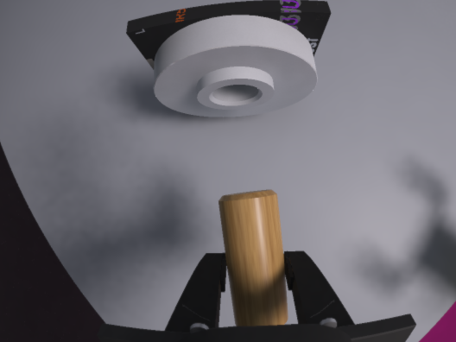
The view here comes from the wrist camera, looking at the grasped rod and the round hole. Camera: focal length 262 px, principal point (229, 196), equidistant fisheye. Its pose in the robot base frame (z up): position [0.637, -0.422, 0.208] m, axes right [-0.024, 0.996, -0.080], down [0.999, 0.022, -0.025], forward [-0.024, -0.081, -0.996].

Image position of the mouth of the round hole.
(235, 96)
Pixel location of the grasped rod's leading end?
(247, 192)
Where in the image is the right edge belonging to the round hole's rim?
(258, 94)
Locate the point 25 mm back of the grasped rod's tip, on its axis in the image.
(254, 250)
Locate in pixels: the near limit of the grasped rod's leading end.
(247, 193)
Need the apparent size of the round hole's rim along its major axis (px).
46
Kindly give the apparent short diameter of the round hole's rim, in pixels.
18
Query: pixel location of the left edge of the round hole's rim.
(212, 98)
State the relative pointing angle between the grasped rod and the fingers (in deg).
68
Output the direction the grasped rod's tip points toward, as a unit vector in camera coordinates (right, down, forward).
[-0.13, -0.99, -0.04]
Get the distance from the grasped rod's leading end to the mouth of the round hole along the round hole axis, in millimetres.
55.3
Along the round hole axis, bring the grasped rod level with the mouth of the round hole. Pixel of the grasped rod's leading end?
(237, 72)
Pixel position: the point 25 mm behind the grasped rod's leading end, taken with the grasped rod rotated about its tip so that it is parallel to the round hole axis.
(250, 251)
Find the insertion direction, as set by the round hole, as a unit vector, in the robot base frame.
[-1.00, -0.09, 0.00]
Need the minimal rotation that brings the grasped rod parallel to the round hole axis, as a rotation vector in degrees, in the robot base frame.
[0, -4, -3]
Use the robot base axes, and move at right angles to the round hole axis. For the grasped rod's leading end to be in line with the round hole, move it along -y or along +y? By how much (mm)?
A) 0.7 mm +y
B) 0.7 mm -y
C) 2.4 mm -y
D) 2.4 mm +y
C
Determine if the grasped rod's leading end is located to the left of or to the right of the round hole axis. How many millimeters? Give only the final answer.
1.8 mm right
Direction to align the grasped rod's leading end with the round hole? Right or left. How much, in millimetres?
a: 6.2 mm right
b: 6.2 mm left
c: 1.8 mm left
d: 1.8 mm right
c
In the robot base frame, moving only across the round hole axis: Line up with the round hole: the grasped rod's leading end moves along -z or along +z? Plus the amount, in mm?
27.6 mm -z
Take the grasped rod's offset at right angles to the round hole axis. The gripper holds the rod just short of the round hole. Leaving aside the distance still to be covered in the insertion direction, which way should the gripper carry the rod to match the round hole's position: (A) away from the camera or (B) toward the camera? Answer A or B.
A
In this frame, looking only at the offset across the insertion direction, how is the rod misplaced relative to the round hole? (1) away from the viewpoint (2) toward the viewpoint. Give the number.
2
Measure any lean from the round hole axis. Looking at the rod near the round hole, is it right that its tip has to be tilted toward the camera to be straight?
No
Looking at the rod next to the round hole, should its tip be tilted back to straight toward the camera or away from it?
Its tip should be tilted back away from the camera.
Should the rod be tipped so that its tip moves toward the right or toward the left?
Its tip should move toward the right.
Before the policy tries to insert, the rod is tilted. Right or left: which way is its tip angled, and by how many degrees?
Left, 3 degrees
